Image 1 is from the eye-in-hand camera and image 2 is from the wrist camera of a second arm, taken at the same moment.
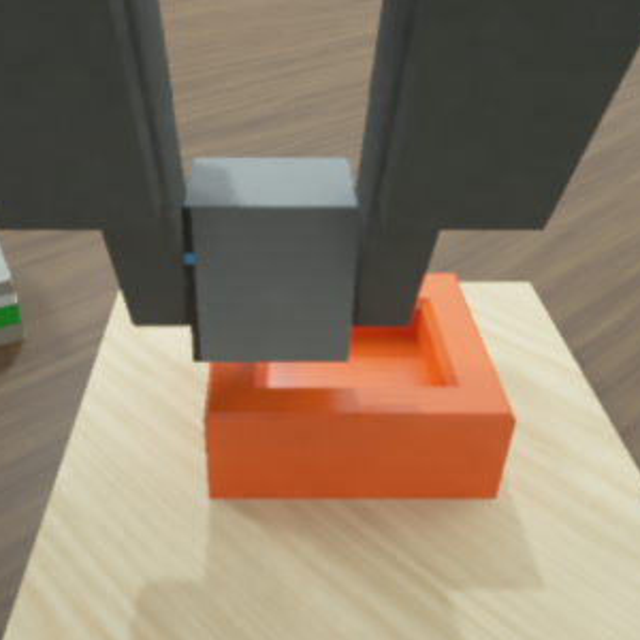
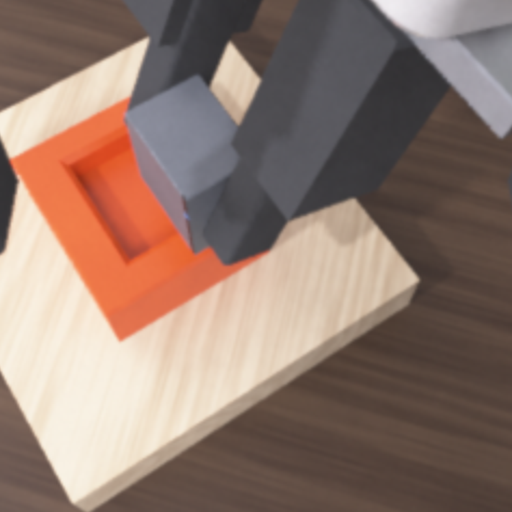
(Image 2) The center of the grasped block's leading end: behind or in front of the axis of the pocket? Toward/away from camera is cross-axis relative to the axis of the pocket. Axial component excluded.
in front

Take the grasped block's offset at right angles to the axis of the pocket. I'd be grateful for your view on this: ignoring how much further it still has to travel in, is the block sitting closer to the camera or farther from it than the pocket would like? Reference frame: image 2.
closer

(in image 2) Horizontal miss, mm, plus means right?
14.4 mm

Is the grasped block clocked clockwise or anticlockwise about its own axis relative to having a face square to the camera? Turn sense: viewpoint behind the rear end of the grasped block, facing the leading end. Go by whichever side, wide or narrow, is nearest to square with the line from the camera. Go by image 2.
anticlockwise

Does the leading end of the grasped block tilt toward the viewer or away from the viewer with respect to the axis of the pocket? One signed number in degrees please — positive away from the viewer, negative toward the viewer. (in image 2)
0
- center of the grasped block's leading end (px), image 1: (270, 330)
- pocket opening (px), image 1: (349, 338)
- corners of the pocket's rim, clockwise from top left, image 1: (265, 301), (422, 301), (448, 381), (264, 381)
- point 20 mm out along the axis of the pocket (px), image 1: (356, 252)
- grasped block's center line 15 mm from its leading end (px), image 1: (270, 260)
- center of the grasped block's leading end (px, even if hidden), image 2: (200, 196)
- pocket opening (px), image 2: (142, 183)
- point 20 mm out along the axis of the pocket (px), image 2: (131, 145)
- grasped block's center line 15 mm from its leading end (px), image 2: (196, 167)
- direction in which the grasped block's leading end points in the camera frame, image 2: [0.00, 0.42, 0.91]
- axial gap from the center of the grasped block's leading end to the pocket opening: 8.5 mm
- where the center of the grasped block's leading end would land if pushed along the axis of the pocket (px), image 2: (202, 211)
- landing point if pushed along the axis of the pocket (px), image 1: (270, 366)

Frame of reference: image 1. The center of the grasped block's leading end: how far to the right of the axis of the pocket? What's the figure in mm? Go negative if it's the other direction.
-15.4

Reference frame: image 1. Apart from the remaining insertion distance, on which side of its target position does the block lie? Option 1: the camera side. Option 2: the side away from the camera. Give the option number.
1

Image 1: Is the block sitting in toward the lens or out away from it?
in
